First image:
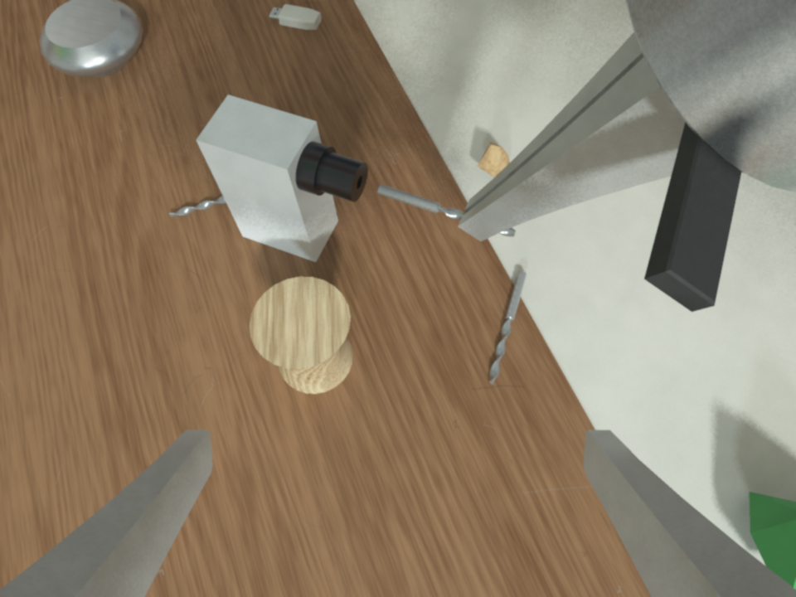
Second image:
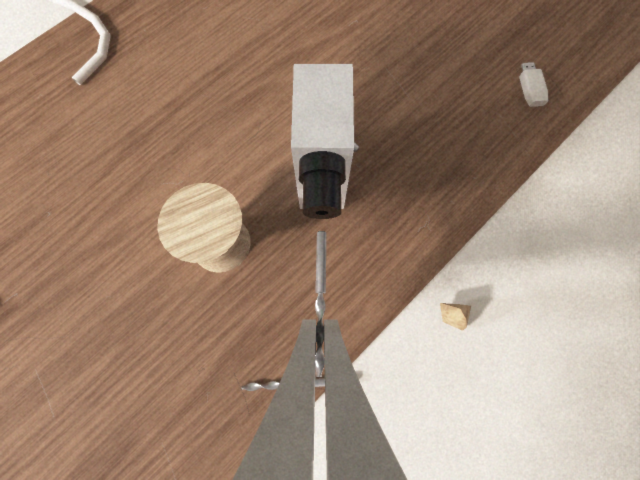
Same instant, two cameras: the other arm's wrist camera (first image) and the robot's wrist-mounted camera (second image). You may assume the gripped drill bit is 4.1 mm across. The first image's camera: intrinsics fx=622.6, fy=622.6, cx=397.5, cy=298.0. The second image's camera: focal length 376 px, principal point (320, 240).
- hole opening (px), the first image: (359, 182)
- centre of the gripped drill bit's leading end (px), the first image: (378, 188)
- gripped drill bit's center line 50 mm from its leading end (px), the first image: (498, 228)
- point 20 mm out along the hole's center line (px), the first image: (405, 197)
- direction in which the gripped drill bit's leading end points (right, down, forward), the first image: [-0.92, -0.34, 0.21]
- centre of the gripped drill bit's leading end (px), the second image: (321, 232)
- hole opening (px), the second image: (321, 212)
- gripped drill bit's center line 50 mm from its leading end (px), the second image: (319, 357)
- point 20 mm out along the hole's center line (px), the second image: (321, 259)
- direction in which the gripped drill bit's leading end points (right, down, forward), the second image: [0.02, -0.96, 0.27]
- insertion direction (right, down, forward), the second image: [0.01, -0.96, 0.27]
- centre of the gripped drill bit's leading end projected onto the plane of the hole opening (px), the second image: (321, 212)
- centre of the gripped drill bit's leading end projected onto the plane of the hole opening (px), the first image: (359, 182)
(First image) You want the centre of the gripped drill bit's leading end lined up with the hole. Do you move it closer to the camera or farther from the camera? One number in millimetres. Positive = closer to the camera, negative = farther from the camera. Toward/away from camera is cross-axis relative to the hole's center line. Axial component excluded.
0
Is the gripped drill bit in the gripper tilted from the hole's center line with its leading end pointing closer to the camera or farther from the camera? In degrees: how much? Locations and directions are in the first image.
0 deg
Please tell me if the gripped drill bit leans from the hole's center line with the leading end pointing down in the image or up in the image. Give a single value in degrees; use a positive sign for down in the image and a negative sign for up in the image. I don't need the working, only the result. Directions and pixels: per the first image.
0
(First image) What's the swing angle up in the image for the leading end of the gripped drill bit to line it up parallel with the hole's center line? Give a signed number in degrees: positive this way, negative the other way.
0
